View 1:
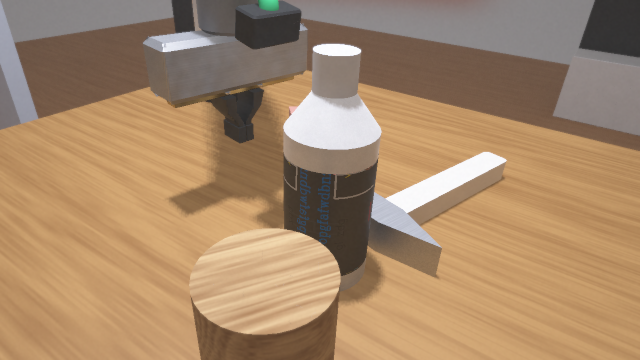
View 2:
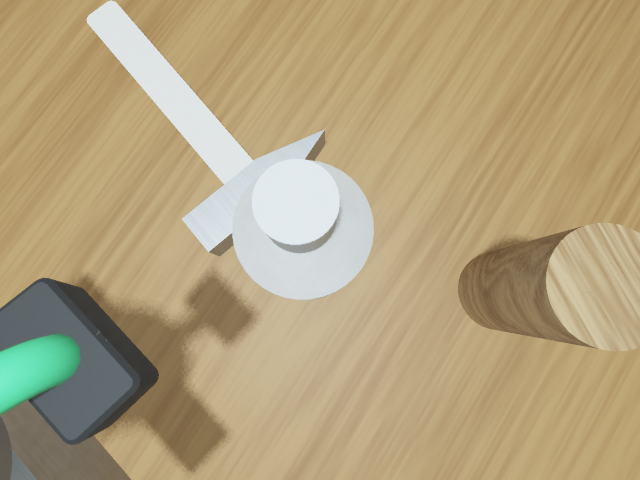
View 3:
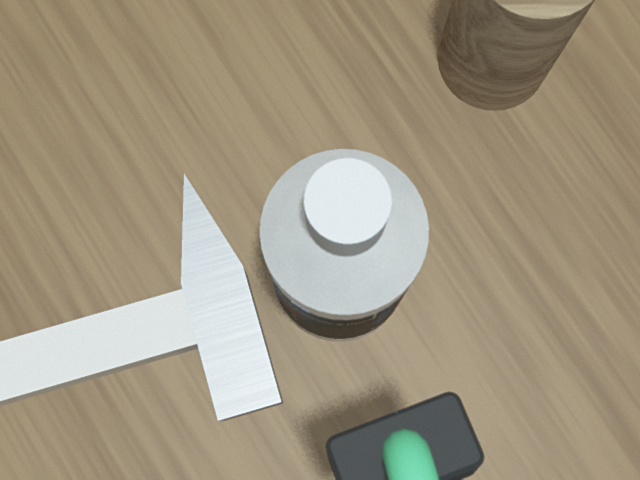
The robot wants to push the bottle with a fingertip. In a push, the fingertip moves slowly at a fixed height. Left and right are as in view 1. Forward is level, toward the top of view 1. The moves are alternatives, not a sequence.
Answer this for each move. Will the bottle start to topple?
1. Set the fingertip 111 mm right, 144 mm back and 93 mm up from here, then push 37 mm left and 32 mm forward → Yes
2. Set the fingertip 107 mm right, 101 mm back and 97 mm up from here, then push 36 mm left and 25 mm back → Yes
